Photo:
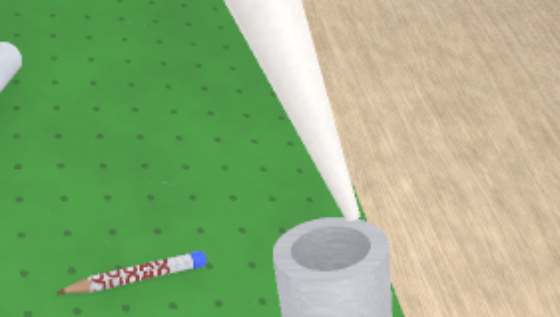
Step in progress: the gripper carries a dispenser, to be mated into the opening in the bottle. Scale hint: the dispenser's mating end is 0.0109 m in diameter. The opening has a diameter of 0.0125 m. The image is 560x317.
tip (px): (353, 218)
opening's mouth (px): (330, 247)
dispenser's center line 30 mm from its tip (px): (276, 29)
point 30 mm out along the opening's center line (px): (314, 65)
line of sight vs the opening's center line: 56°
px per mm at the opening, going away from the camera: 3.6
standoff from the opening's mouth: 6.6 mm
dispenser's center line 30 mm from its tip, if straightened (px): (341, 23)
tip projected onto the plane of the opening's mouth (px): (356, 255)
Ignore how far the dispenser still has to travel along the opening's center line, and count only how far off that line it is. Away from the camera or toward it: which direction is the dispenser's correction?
Away from the camera.
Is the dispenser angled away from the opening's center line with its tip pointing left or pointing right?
right
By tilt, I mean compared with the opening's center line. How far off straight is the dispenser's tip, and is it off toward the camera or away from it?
14°, toward the camera
